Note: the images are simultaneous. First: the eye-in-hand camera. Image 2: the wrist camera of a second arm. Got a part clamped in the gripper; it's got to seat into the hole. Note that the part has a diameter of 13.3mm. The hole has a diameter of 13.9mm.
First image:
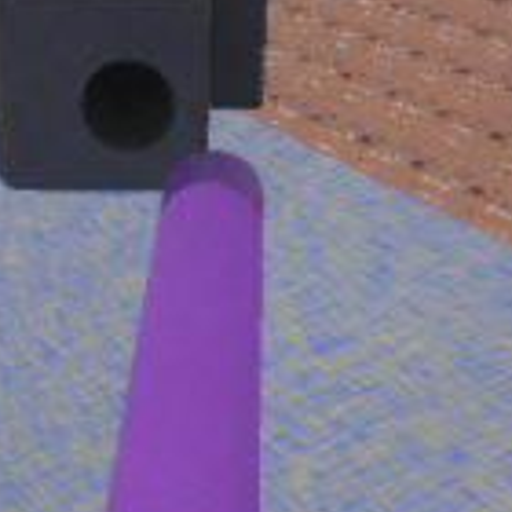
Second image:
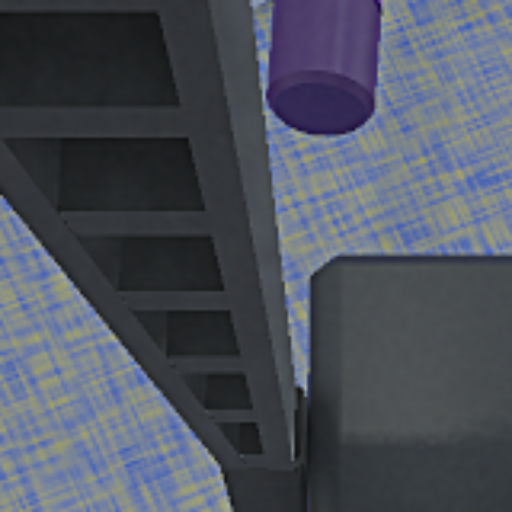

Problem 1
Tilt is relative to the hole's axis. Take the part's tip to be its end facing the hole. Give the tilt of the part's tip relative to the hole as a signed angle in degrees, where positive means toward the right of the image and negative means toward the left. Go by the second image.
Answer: -3.8°
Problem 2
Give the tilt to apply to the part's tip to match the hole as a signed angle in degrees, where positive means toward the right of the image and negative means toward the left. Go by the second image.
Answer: +3.8°
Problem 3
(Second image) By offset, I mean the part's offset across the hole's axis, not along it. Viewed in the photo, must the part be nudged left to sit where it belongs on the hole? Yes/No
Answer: No
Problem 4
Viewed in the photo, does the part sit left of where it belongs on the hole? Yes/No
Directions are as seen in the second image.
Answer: Yes
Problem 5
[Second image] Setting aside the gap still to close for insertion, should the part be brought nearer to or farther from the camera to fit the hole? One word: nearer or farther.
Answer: nearer
